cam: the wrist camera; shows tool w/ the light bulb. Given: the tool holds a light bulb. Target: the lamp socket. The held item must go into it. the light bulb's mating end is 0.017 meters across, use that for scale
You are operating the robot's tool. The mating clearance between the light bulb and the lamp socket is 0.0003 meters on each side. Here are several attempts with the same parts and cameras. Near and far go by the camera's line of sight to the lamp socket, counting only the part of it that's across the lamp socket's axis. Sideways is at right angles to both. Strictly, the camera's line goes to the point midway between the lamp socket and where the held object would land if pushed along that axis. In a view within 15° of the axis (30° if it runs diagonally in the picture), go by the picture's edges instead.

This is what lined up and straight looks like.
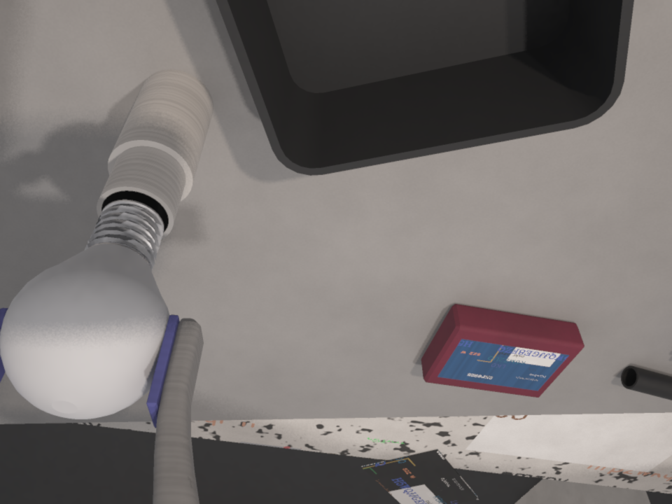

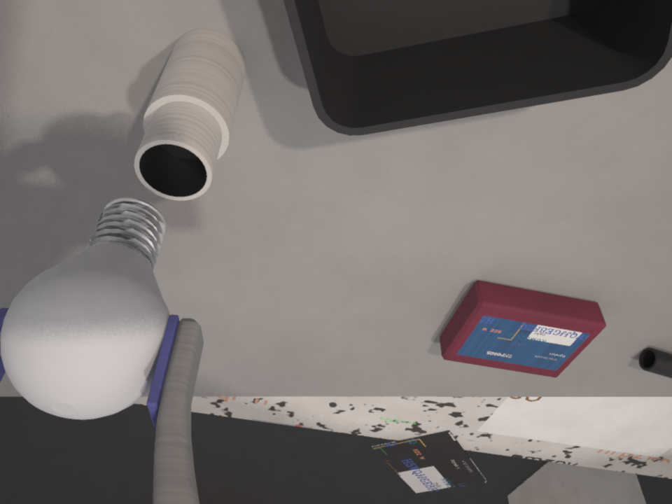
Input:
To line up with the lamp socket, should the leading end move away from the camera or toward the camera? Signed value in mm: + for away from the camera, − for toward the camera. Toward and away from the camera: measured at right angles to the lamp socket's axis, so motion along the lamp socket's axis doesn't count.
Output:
-12.7

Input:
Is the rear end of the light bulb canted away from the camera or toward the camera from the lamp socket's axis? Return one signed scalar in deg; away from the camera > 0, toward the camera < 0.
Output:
1

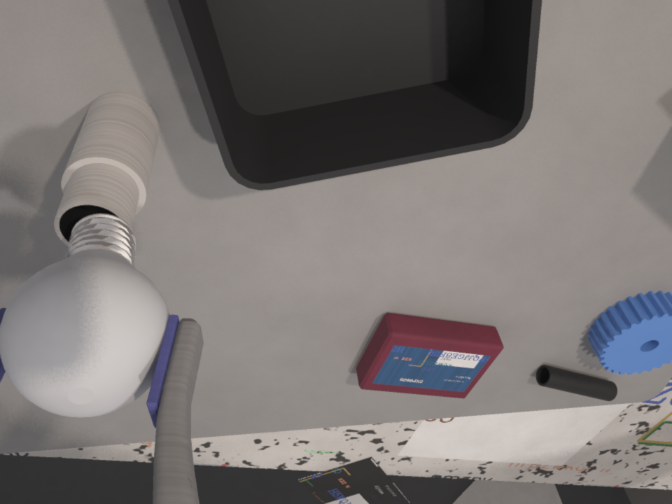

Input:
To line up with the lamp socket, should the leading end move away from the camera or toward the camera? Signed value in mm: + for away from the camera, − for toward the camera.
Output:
3.8

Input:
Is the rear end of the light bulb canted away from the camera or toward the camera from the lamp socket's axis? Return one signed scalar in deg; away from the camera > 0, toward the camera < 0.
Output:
-8

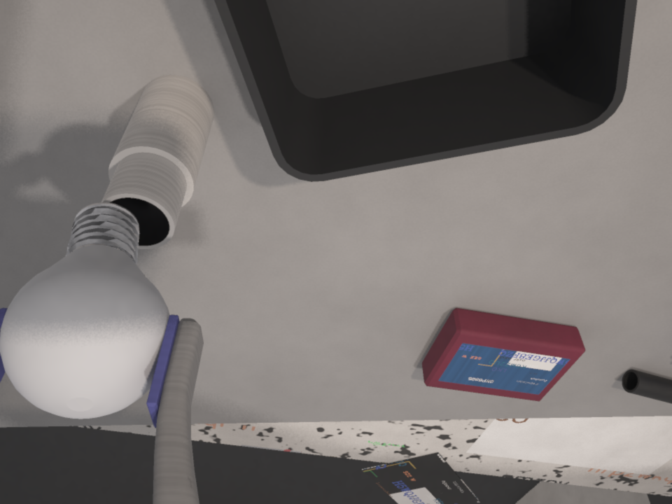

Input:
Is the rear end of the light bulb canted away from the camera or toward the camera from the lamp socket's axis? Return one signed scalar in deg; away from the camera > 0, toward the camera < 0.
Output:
-6

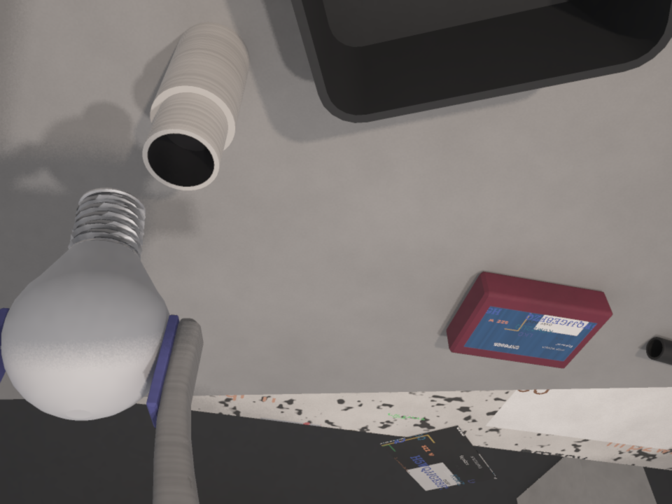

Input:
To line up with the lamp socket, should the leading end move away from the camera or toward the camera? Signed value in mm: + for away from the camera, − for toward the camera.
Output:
-12.4

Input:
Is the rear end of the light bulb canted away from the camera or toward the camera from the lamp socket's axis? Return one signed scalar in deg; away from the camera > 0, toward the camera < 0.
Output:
6

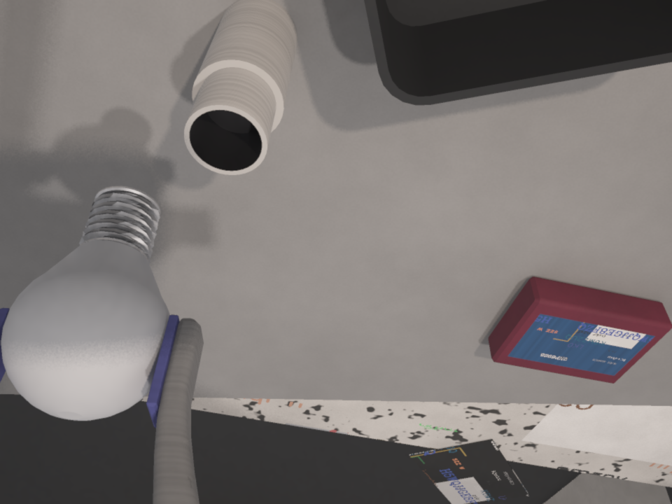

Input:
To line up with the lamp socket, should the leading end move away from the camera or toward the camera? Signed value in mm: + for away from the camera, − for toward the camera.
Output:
-27.0

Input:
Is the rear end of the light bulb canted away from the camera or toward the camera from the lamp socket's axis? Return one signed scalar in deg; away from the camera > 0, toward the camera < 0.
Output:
9

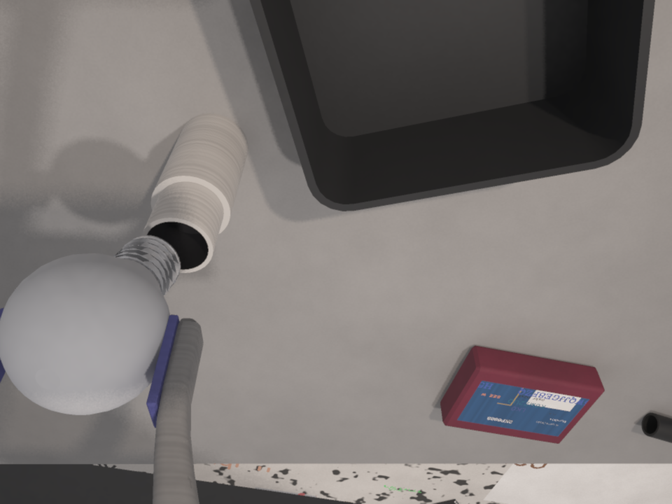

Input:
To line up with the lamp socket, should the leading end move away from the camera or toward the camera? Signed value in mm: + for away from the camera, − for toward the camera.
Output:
-4.0

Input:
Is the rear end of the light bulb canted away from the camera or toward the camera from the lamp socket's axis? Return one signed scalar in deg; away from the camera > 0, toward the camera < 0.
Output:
-13

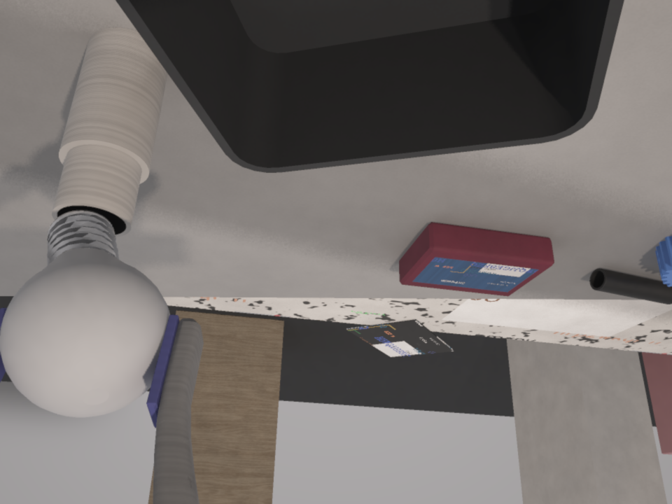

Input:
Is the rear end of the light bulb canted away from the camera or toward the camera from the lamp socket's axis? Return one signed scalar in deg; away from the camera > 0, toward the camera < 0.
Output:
-31
